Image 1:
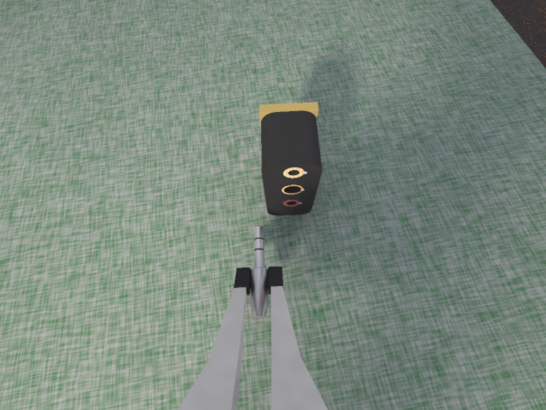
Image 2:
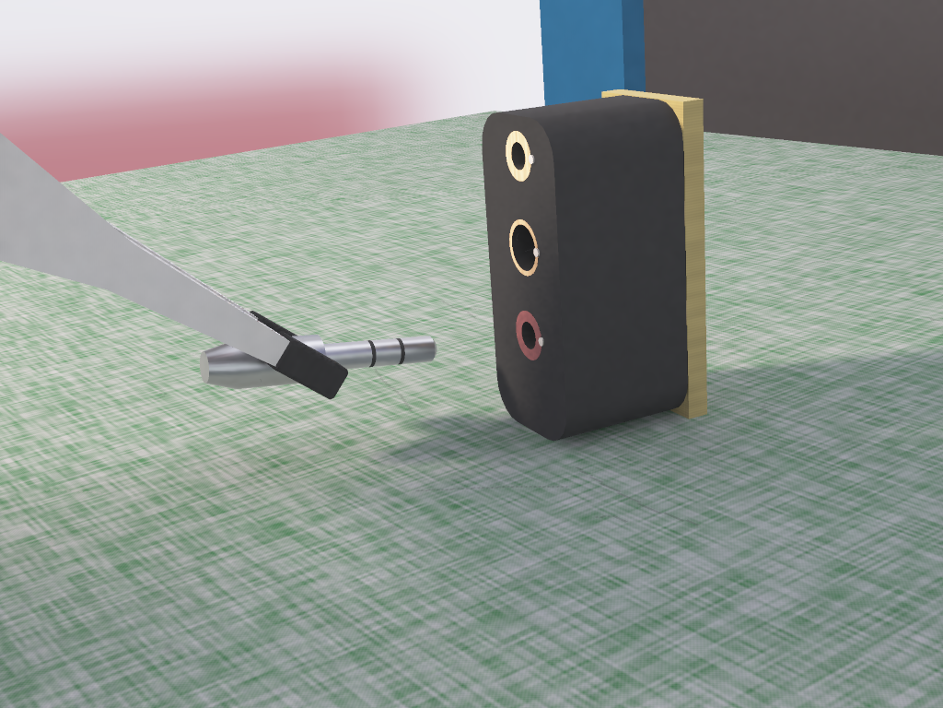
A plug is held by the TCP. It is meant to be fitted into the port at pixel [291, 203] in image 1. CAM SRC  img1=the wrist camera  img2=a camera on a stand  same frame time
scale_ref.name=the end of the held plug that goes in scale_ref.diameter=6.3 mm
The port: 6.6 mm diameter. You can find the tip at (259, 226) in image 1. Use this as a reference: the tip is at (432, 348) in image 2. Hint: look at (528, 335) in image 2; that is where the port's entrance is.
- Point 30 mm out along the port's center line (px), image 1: (294, 246)
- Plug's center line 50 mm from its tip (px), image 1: (259, 303)
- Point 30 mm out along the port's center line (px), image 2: (412, 361)
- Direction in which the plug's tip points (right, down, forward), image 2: [0.88, -0.08, 0.47]
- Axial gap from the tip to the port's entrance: 14.2 mm
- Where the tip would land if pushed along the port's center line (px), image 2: (484, 337)
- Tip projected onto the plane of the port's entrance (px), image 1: (258, 207)

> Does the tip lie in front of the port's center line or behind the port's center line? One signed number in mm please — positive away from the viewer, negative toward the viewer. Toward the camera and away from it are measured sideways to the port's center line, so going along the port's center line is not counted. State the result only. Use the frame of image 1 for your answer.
6.2

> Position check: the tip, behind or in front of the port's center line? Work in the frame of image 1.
Behind

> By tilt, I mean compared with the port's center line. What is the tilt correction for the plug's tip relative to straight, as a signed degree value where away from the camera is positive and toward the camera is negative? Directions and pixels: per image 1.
-8°

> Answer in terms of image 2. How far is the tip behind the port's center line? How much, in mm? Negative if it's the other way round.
23.4
